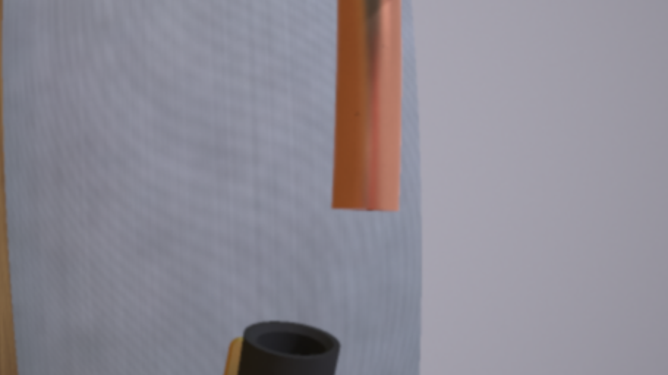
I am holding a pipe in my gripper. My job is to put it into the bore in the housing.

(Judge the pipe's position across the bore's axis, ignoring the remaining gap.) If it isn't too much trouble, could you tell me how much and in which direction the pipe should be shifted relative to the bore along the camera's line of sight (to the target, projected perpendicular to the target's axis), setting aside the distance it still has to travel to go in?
3.4 mm toward the camera

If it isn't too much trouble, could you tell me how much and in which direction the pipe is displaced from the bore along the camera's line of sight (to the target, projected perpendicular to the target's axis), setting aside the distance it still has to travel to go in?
3.4 mm away from the camera

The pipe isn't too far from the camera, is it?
Yes, it is.

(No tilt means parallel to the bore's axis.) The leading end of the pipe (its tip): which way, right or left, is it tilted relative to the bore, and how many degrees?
Right, 6°

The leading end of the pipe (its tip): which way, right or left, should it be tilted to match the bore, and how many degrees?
Left, 6°

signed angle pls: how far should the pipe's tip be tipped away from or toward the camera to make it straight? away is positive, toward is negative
+11°

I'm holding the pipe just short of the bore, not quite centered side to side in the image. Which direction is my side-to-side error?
Rightward.

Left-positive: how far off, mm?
-9.5 mm
